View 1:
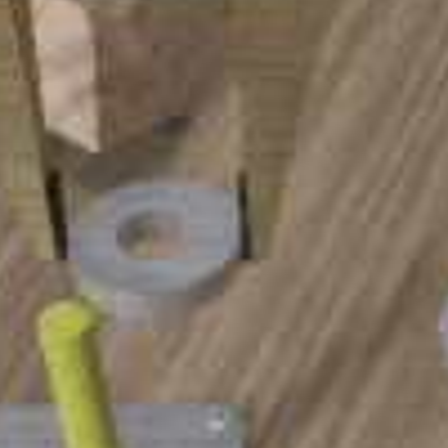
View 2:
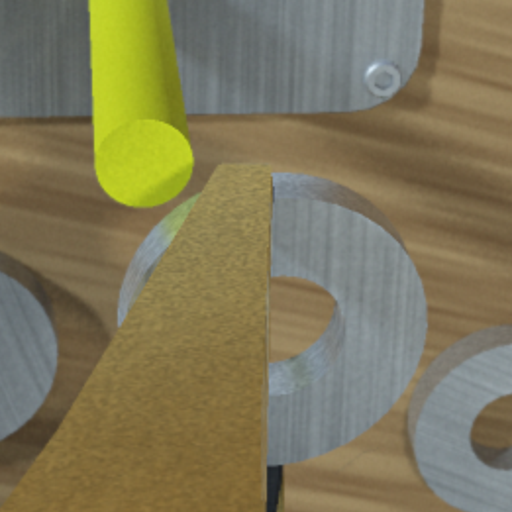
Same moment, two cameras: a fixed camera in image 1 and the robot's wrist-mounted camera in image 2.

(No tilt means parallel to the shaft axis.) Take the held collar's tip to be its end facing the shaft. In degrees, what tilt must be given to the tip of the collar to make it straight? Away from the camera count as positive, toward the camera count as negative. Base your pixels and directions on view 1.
+1.7°
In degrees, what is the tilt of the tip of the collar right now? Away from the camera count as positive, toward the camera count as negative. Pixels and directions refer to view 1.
-1.7°
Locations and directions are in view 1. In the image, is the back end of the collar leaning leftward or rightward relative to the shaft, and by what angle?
Rightward, 1.6°
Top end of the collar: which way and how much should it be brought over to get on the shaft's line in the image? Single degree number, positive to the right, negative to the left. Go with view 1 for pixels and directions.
-1.6°
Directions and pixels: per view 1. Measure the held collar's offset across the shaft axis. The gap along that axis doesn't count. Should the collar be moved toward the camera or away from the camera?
toward the camera
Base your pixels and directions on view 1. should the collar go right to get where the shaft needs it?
no
